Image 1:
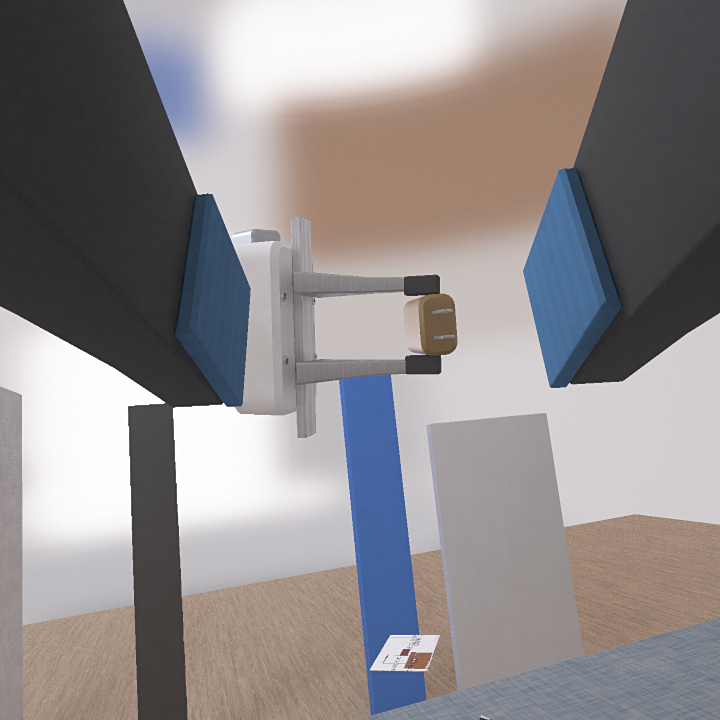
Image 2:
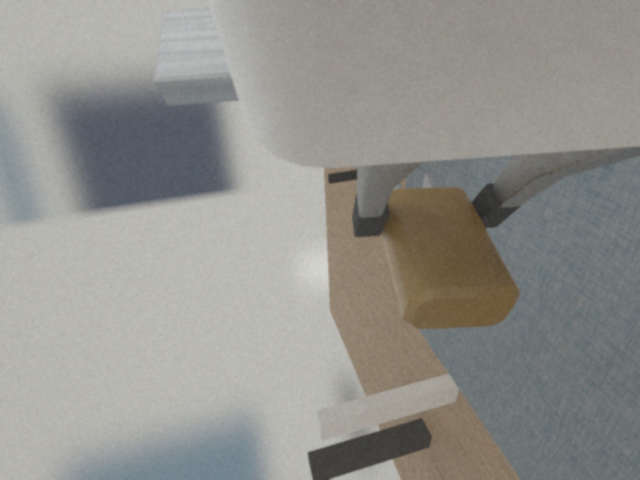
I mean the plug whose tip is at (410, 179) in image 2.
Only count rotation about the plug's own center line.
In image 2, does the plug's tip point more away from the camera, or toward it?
away

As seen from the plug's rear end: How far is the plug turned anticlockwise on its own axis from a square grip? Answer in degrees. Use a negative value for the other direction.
-3
